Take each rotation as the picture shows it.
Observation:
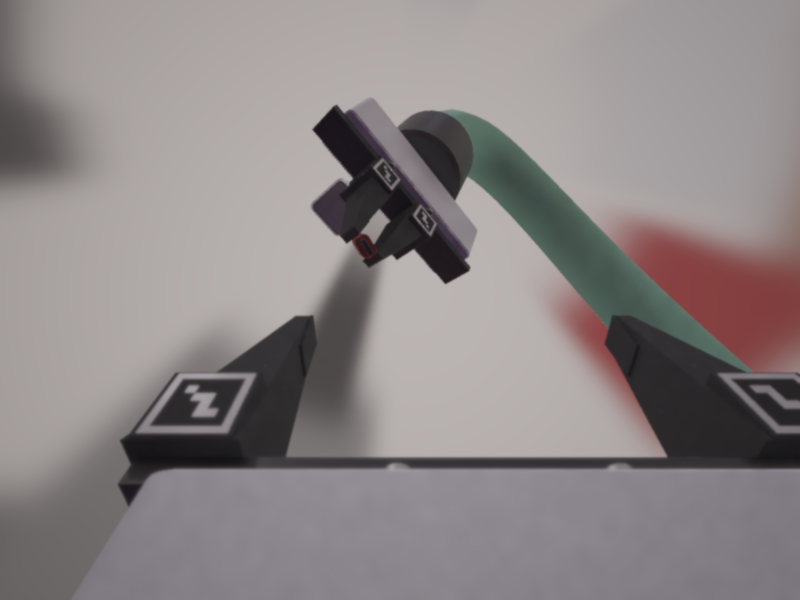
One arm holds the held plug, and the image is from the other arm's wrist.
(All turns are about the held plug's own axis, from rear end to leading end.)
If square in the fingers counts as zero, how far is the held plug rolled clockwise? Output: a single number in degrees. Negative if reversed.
10
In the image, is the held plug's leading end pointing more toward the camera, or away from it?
Toward
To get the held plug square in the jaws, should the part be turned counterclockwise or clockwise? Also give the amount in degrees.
Counterclockwise, 10°
